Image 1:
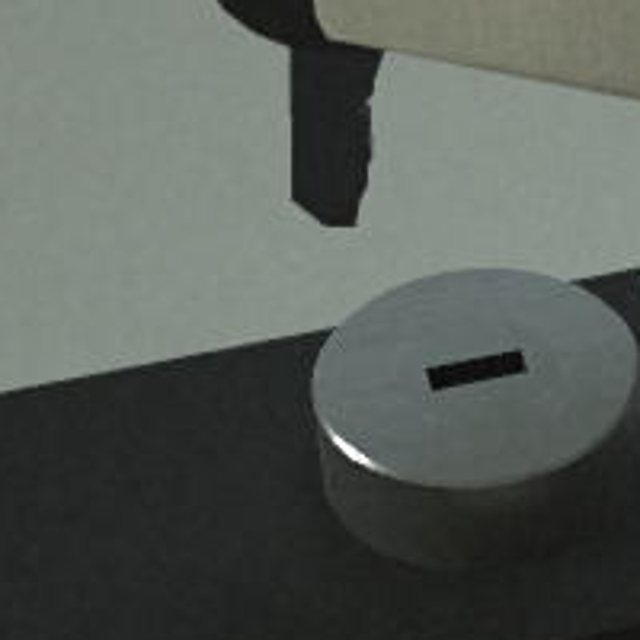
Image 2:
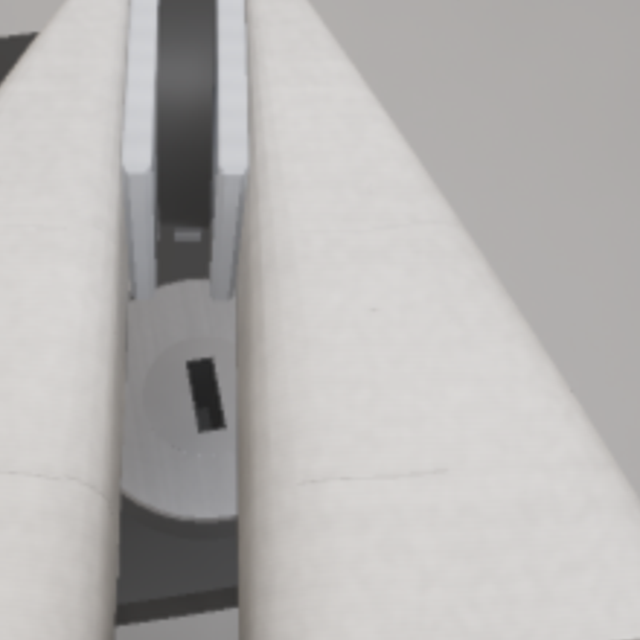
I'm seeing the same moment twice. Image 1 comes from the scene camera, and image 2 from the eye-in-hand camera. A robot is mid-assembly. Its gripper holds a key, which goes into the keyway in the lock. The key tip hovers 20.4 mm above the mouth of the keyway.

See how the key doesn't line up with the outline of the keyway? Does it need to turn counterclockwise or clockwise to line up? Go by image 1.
counterclockwise
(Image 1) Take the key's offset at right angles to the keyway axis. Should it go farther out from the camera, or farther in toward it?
Farther out from the camera, 2 mm.
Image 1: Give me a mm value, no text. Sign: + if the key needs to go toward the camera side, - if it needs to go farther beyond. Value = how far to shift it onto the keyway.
-2
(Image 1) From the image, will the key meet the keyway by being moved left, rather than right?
No
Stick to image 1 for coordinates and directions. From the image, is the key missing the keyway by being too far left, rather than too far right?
Yes
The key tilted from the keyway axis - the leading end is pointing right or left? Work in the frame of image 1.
left
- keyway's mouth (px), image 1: [476, 370]
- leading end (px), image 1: [341, 217]
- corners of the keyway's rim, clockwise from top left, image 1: [424, 368], [520, 349], [528, 372], [432, 391]
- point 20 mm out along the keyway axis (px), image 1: [461, 194]
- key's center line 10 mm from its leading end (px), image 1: [340, 124]
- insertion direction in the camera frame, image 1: [-0.02, 0.79, 0.61]
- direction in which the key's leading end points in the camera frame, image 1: [-0.11, 0.78, 0.61]
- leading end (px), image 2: [188, 229]
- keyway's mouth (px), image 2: [205, 394]
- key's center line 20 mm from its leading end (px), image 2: [187, 134]
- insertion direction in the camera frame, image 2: [0.00, 0.56, 0.83]
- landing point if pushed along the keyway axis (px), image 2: [185, 311]
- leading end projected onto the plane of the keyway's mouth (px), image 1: [361, 398]
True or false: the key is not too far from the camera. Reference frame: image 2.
False
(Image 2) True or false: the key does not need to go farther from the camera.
True
